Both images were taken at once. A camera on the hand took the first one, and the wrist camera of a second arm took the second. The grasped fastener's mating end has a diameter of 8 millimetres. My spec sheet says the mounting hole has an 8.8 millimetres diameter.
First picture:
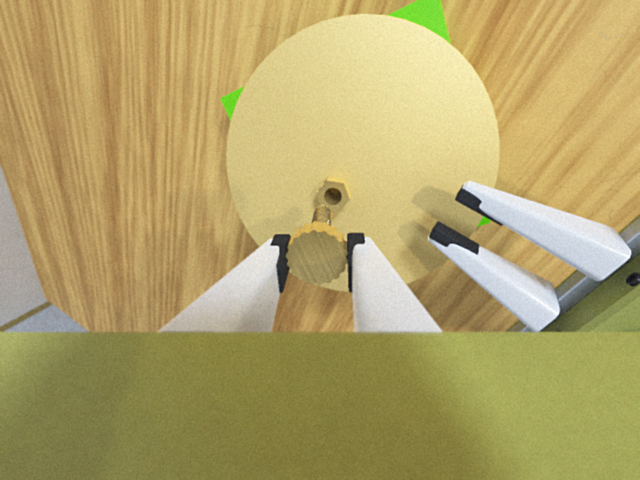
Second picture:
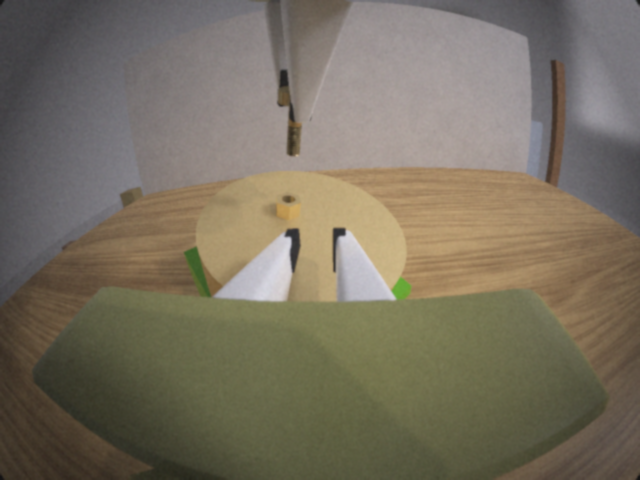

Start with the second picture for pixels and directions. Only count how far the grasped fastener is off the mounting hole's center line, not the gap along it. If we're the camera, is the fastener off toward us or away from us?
away from us
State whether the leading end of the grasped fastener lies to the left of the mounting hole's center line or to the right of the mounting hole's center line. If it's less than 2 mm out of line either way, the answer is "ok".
ok
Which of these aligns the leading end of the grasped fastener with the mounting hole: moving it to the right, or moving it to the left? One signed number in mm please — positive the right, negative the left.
0
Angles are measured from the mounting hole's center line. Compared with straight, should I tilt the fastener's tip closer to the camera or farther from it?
Closer to the camera.
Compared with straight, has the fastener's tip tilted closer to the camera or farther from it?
Farther from the camera.
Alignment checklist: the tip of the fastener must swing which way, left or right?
left
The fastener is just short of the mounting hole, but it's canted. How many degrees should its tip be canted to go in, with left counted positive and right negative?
+3.2°
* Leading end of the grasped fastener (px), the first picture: (323, 214)
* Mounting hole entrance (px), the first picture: (332, 196)
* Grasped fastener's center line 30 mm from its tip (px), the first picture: (318, 247)
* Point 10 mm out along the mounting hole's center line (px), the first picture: (330, 201)
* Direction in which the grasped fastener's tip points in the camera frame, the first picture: [0.05, -0.46, 0.89]
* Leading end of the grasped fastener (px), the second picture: (293, 153)
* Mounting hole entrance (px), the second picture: (288, 199)
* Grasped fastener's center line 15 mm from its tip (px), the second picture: (294, 129)
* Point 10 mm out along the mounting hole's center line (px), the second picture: (289, 185)
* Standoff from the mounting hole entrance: 31 mm
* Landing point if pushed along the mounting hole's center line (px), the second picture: (288, 198)
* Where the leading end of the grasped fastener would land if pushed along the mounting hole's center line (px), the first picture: (330, 196)
